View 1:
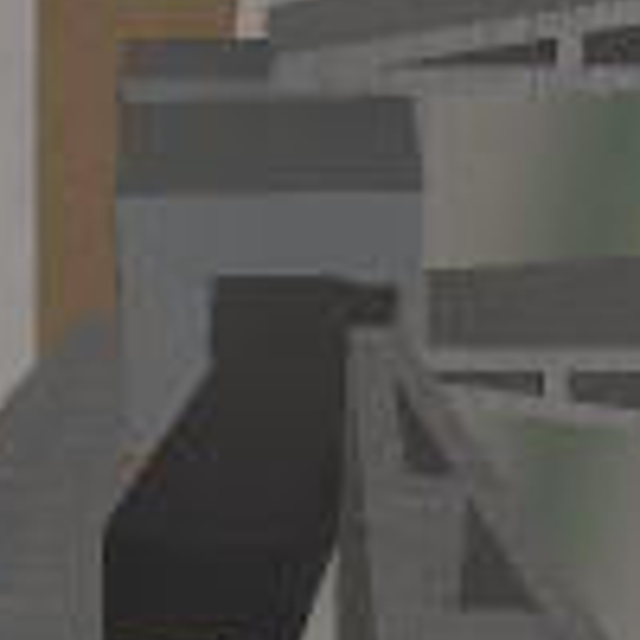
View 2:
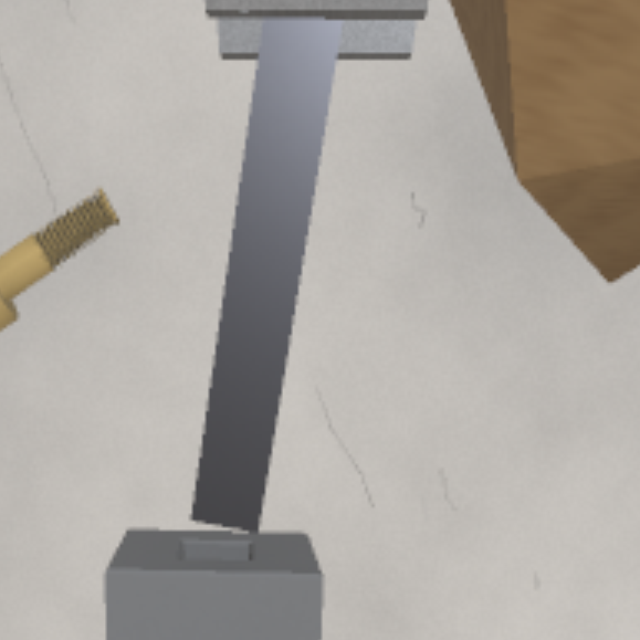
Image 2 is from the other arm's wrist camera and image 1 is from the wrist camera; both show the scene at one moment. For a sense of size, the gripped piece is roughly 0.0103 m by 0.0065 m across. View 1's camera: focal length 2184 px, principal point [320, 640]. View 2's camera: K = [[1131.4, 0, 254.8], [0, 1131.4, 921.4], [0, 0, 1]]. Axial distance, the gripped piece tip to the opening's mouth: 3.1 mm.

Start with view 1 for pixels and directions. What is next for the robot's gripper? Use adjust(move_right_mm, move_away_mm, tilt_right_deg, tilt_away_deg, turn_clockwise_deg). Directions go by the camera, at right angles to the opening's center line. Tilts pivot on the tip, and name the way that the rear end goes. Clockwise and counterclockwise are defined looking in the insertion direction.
adjust(-5.0, 1.1, 7, 9, -2)
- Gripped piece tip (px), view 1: [334, 323]
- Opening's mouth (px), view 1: [271, 321]
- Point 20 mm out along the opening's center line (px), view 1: [269, 424]
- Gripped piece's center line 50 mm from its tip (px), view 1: [235, 521]
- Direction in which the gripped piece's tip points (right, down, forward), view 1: [0.12, -0.36, 0.92]
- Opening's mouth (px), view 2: [216, 549]
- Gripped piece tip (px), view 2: [225, 525]
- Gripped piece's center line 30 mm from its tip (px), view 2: [279, 178]
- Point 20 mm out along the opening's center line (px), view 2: [217, 333]
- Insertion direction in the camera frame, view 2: [-0.02, 0.88, 0.47]
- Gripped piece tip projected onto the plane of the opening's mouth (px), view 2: [225, 558]
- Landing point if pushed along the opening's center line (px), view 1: [333, 308]
